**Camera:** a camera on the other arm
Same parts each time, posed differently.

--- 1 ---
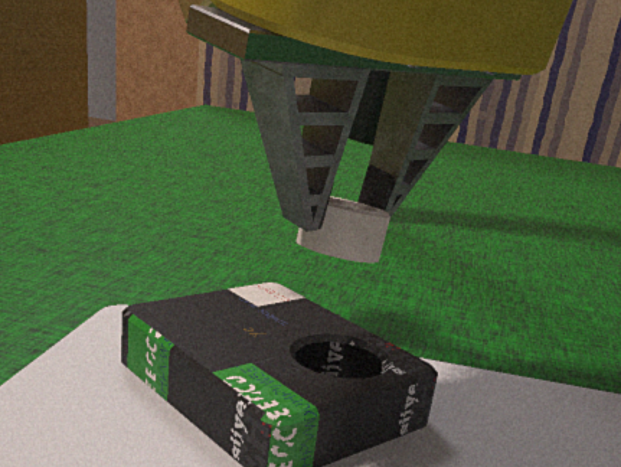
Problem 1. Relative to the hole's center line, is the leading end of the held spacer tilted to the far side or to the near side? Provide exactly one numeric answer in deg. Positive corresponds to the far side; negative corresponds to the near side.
-7

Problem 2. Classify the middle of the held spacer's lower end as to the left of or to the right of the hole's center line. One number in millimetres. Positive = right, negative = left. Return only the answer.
-5

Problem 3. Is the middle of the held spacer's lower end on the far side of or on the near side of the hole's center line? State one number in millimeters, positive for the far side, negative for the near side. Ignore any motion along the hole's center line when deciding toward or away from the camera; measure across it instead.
4
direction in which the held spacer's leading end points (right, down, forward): [-0.22, 0.93, 0.30]

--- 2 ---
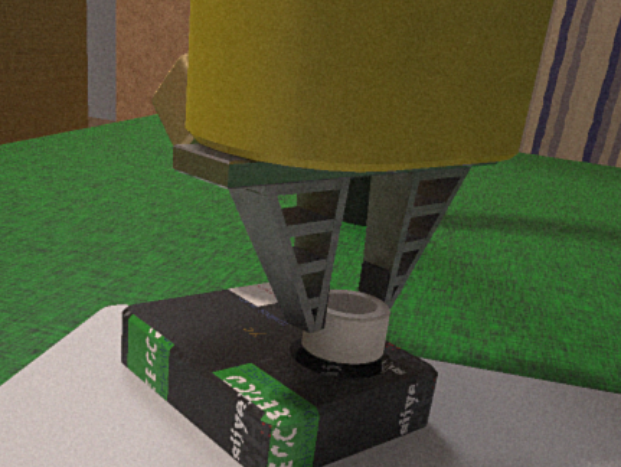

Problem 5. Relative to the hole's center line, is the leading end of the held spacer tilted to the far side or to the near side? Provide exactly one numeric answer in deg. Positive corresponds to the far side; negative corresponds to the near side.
0

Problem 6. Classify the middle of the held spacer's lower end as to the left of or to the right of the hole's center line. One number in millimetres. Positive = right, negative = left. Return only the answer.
0

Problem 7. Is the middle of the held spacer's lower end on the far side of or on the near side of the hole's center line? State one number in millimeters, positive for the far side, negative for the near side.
-1
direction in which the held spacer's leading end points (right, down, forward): [-0.11, 0.90, 0.41]

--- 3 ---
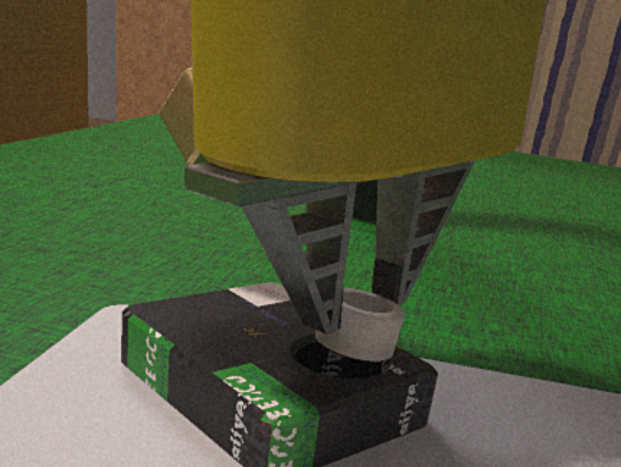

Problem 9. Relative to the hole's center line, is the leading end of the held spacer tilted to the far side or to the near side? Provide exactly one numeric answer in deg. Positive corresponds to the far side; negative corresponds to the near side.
-3

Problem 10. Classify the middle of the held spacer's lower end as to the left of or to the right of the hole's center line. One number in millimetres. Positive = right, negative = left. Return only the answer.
4

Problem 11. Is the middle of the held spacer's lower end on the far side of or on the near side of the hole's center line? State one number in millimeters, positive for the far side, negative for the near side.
5
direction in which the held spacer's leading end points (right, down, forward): [-0.23, 0.90, 0.37]

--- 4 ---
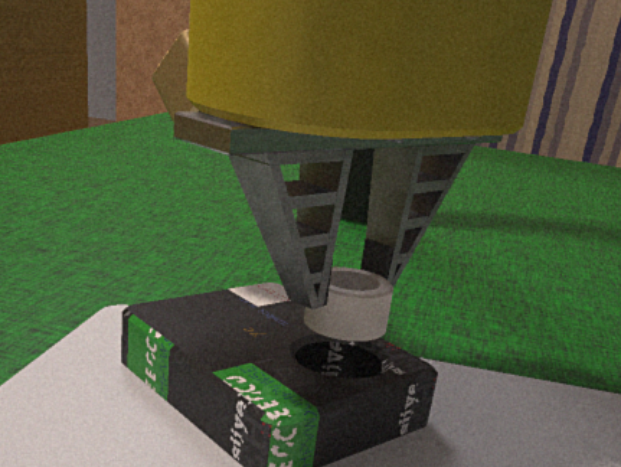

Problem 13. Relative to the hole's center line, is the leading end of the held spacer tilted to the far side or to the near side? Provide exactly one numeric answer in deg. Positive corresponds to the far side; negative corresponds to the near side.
0

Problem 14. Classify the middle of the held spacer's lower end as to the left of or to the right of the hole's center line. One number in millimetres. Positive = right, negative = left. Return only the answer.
0

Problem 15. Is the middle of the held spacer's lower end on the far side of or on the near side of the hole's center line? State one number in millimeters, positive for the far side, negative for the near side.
0
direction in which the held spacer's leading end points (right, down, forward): [-0.12, 0.90, 0.42]

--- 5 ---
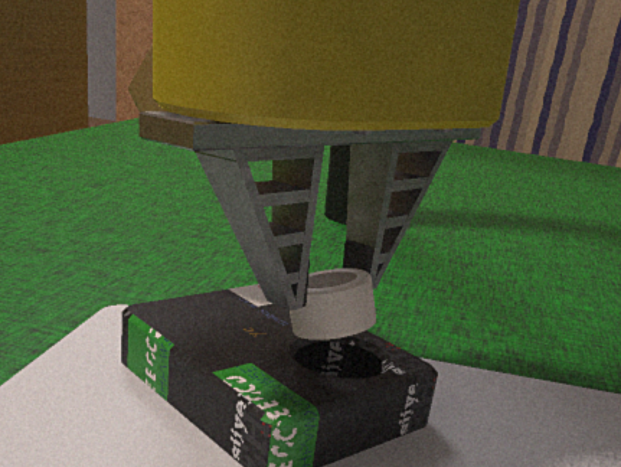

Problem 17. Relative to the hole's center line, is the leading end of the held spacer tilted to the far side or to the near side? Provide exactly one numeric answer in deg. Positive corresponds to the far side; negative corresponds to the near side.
-3

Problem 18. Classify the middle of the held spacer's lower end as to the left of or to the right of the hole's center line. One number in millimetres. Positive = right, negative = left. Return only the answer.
-3

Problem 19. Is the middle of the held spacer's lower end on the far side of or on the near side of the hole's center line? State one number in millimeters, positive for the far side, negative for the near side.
-4
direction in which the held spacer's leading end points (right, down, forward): [0.15, 0.93, 0.34]

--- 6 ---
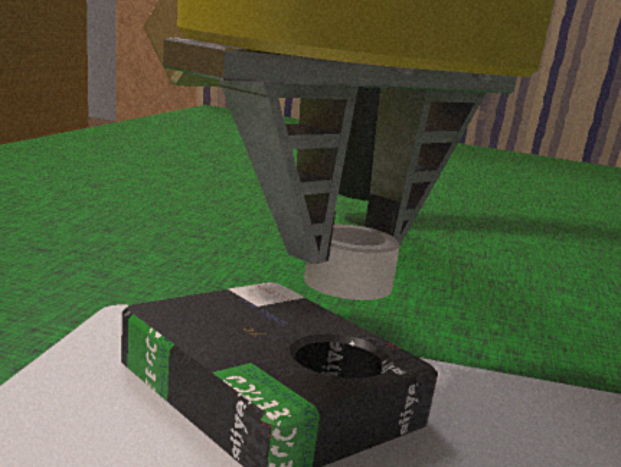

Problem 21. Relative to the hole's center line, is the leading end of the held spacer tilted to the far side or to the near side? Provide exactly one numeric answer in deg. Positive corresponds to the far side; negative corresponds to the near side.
0

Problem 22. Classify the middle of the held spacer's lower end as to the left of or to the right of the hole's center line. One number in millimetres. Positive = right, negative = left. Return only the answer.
-1

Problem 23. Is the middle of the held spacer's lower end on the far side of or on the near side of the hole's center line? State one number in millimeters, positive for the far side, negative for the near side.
-7
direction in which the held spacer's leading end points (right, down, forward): [-0.12, 0.90, 0.42]
